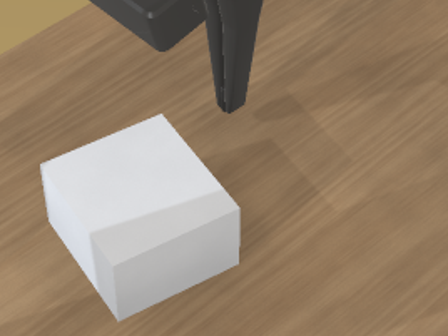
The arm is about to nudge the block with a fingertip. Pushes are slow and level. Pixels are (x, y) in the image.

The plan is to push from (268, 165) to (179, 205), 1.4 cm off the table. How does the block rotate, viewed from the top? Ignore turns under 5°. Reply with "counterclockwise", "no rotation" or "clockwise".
no rotation
